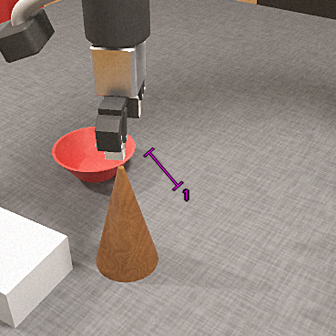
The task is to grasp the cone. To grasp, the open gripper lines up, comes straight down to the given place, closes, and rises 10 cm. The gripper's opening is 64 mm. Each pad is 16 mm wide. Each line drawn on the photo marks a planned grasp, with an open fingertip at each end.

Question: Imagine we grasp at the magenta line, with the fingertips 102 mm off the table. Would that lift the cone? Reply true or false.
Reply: false
